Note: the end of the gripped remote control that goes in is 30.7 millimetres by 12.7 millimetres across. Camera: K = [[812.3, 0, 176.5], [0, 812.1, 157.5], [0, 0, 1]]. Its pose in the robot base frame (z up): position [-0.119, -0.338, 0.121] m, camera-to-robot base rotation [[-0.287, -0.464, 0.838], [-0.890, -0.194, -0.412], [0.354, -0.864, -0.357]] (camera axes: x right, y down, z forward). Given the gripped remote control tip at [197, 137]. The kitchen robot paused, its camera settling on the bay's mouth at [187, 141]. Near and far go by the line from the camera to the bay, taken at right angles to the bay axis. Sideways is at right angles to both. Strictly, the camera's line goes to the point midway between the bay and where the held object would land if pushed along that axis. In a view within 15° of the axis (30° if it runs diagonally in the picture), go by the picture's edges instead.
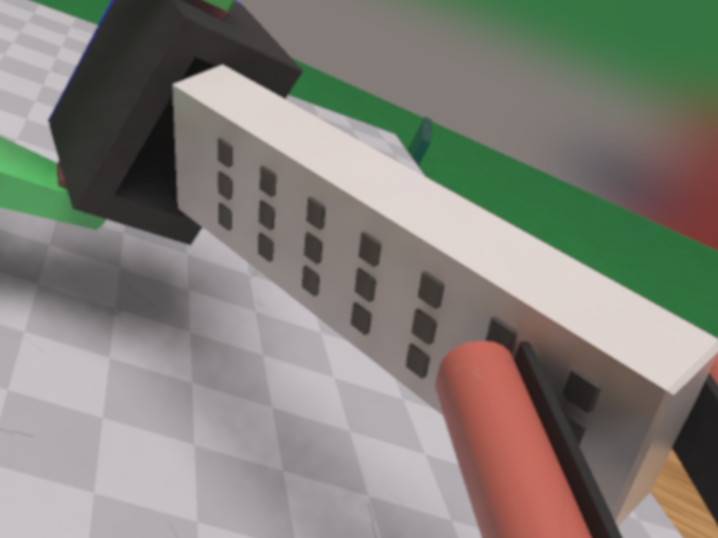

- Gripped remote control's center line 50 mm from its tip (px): [378, 258]
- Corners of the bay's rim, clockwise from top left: [194, 56], [263, 86], [181, 217], [113, 194]
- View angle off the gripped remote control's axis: 48 degrees
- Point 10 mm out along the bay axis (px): [201, 165]
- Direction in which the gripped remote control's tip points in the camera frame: [-0.60, -0.43, 0.68]
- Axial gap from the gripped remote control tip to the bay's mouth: 3 mm
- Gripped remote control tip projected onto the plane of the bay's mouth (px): [193, 130]

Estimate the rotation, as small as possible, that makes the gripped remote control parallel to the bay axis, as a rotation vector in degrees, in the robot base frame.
[1, -8, -20]

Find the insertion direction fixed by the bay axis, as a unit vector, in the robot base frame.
[1.00, 0.00, 0.06]

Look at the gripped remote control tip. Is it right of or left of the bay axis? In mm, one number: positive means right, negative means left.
2

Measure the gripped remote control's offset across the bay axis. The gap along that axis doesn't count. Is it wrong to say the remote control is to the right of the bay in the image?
No

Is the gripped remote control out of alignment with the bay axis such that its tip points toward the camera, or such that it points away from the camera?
Toward

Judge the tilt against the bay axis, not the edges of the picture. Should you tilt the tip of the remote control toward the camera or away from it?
away

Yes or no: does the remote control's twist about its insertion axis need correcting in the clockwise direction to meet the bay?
Yes

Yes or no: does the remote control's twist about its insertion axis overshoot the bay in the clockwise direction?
No

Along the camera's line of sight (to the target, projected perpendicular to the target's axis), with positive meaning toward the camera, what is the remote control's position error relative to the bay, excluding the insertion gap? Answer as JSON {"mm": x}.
{"mm": 2}

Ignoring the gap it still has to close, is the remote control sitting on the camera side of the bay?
Yes

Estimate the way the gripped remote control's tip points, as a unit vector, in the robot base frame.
[0.94, 0.34, -0.08]

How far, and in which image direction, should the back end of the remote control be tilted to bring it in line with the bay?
19° to the left

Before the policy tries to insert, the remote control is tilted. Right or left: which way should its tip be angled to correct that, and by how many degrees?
Right, 19 degrees

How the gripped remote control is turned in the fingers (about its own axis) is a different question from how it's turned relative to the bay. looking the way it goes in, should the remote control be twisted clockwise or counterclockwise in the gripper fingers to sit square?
clockwise

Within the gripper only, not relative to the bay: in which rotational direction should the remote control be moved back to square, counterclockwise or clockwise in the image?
Clockwise

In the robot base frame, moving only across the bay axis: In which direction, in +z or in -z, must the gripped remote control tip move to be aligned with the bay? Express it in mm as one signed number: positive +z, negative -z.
-3

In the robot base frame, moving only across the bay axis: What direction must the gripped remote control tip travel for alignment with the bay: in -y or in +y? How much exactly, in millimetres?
0 mm
